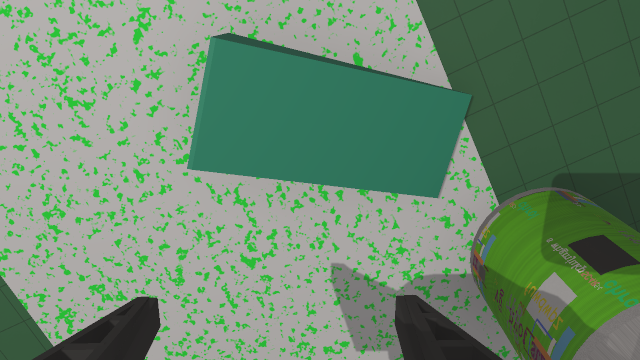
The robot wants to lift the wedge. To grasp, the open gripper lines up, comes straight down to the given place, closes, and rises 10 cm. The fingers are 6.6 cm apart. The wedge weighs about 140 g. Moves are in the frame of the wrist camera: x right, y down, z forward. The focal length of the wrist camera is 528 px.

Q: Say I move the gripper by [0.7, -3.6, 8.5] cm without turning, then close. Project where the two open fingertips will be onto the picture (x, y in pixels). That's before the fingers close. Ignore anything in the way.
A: [233, 181] and [382, 180]

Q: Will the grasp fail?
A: Yes.

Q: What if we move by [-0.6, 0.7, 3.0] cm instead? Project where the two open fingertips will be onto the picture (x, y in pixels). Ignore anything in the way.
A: [168, 310] and [364, 308]

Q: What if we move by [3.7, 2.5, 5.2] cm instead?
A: [300, 342] and [473, 340]

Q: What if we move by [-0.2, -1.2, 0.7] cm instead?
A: [159, 263] and [385, 261]

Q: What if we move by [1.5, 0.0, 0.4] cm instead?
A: [215, 308] and [445, 306]
